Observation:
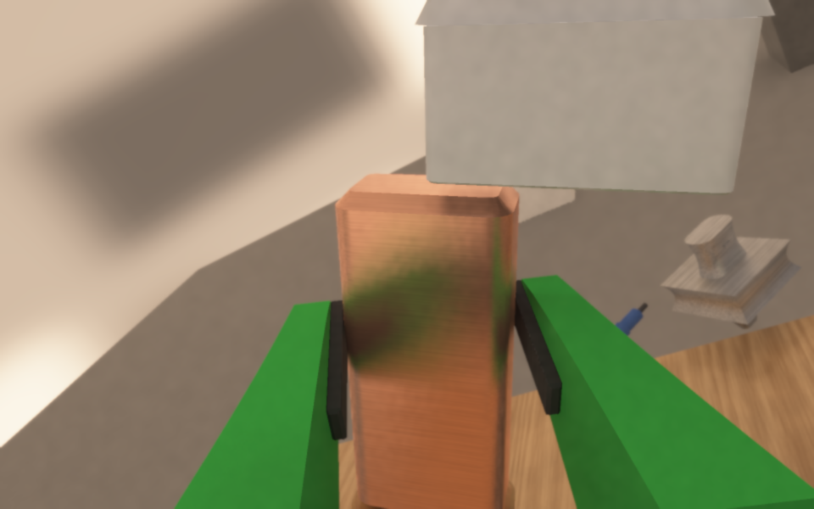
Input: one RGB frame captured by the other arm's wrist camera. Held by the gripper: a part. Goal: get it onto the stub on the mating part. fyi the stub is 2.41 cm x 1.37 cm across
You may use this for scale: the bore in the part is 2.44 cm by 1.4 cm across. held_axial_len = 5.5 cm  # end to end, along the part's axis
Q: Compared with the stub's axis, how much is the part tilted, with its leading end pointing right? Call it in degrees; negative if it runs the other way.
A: 0
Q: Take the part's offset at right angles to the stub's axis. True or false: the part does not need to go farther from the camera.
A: False
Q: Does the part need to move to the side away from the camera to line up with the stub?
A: Yes
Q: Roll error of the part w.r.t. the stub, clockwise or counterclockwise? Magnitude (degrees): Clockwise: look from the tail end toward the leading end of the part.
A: 0°
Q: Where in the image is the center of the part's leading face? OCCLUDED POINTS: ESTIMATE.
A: [571, 165]
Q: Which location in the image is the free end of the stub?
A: [428, 184]
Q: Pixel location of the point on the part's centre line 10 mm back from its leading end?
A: [577, 83]
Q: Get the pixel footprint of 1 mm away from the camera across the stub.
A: 2.1
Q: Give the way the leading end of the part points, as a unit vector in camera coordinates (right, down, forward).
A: [0.03, 0.93, 0.37]
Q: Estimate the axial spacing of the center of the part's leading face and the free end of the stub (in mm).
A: 3
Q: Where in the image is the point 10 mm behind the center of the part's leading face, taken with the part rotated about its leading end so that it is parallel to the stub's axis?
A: [577, 83]
